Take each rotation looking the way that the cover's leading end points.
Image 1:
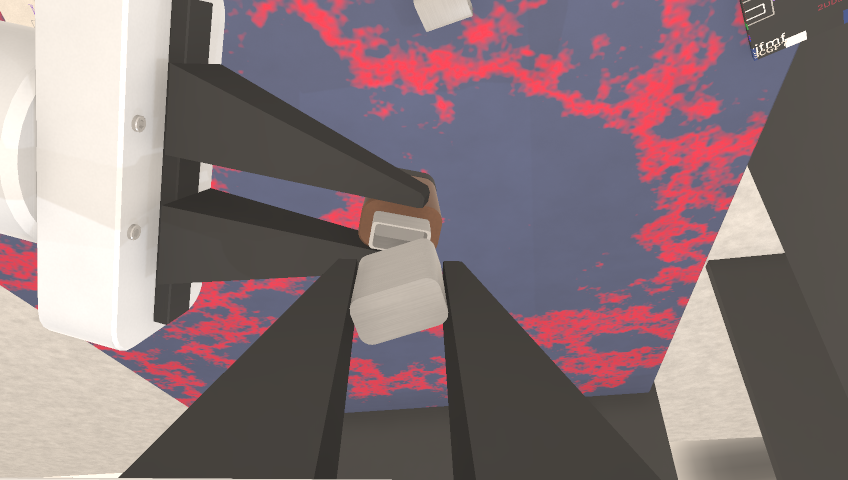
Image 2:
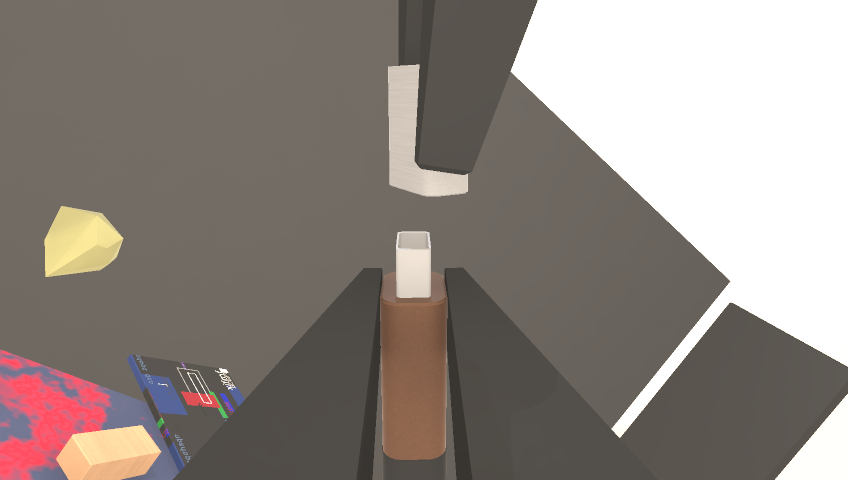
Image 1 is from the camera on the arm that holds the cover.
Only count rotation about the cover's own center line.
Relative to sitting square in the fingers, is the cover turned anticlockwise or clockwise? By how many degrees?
anticlockwise, 19.7 degrees
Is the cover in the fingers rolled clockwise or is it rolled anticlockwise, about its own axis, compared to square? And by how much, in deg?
anticlockwise, 19.7 degrees
